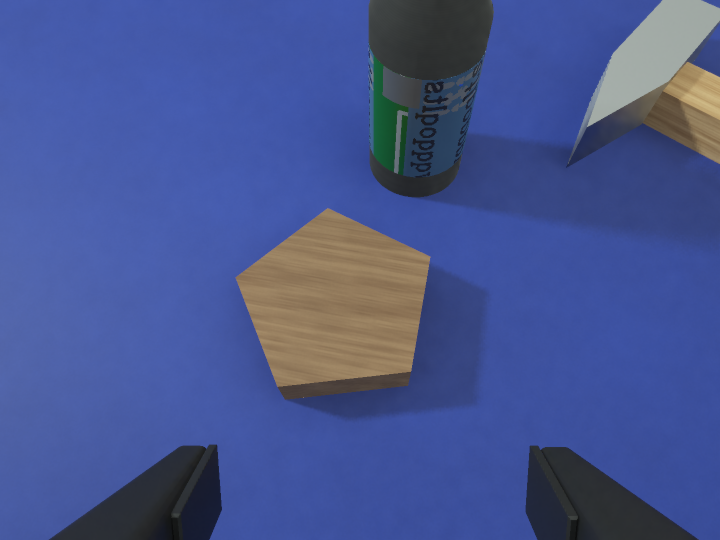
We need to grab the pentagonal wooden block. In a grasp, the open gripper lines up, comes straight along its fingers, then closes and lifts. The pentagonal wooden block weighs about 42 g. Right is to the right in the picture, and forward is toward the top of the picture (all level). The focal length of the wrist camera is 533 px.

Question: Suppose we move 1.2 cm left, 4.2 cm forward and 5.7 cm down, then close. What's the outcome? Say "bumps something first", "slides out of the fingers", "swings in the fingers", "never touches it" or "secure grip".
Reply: secure grip

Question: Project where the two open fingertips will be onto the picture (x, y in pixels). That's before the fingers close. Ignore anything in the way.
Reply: [240, 372] and [436, 372]

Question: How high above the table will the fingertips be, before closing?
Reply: 1.1 cm

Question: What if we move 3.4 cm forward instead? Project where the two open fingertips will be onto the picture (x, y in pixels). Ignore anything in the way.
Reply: [235, 338] and [508, 338]

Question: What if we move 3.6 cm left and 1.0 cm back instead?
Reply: [56, 523] and [371, 525]

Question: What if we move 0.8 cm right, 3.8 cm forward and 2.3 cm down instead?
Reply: [281, 354] and [517, 354]

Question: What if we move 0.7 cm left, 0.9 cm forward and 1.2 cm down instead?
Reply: [210, 444] and [485, 445]

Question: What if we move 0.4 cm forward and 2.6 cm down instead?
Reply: [245, 473] and [500, 474]

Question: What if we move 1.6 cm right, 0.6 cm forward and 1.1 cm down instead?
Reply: [296, 457] and [577, 458]
